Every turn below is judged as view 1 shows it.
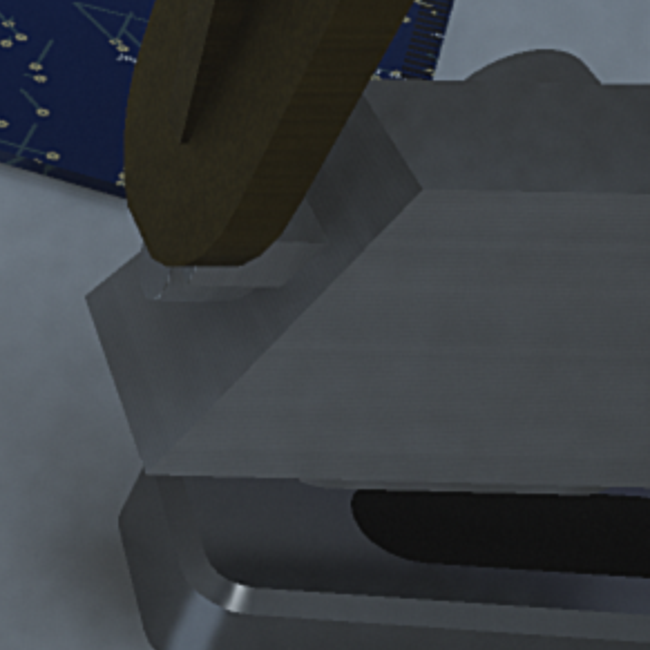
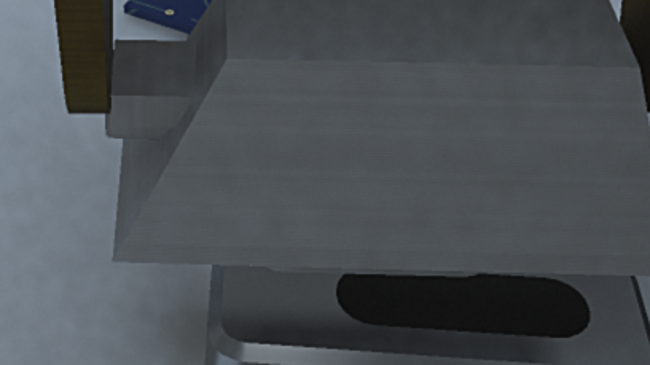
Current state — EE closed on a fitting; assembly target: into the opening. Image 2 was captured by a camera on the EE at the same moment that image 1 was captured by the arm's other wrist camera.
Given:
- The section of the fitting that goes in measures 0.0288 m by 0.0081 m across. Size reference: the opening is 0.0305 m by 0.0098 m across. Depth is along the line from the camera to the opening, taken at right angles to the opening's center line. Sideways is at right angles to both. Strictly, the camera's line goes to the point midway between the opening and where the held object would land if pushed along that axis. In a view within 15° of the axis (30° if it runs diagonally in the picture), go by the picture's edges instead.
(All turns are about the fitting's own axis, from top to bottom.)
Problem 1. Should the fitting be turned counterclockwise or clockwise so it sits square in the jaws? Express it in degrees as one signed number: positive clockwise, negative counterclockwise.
-2
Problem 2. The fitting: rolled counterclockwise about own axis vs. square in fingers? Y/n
no
